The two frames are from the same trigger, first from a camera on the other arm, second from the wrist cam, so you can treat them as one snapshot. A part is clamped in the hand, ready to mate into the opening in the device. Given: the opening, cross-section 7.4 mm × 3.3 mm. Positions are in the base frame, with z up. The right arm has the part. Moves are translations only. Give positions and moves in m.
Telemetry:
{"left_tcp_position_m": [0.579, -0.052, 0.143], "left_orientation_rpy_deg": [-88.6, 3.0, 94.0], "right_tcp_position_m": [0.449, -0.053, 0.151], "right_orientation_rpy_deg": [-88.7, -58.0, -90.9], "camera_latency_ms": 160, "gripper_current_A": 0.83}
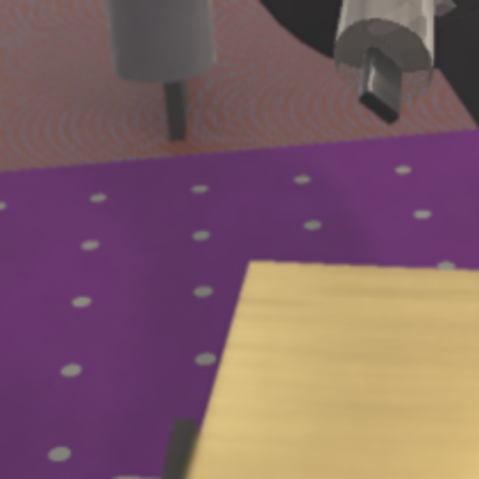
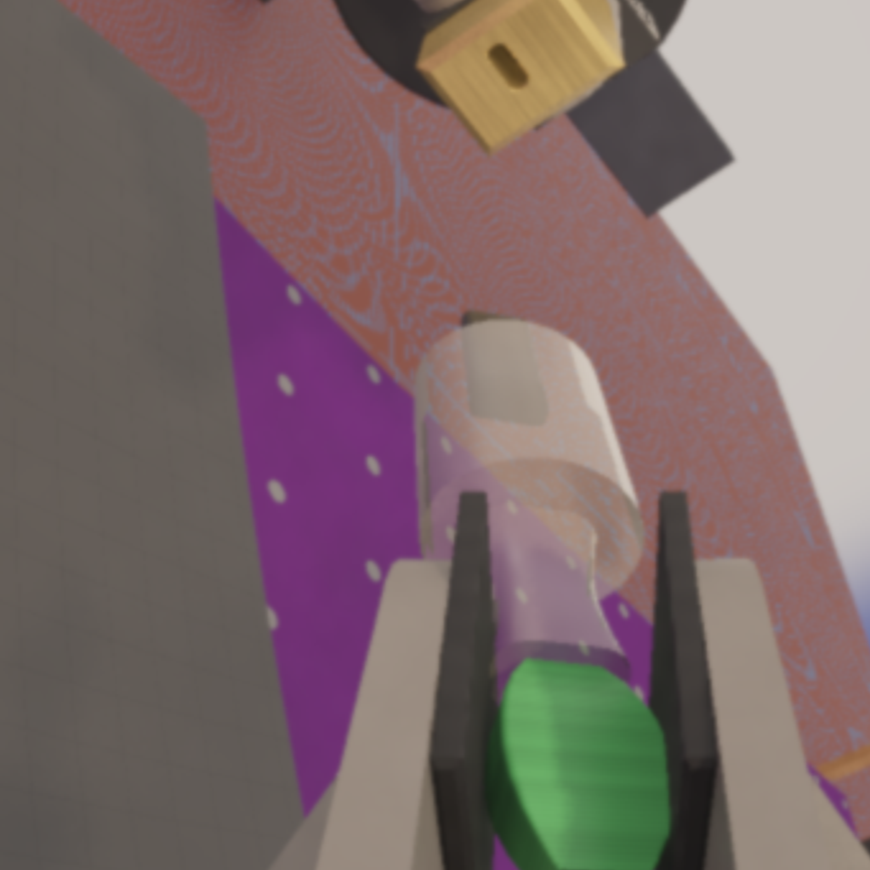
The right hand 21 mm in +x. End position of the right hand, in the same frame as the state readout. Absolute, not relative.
[0.470, -0.053, 0.151]
